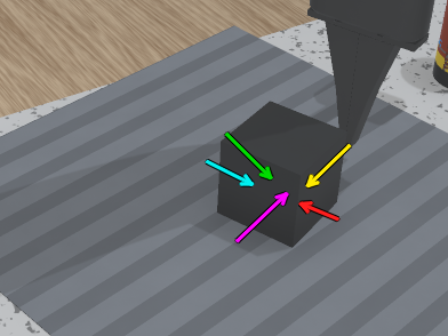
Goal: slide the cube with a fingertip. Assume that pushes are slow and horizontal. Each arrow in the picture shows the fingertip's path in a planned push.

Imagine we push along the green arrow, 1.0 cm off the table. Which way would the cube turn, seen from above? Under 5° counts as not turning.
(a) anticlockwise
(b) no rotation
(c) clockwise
c
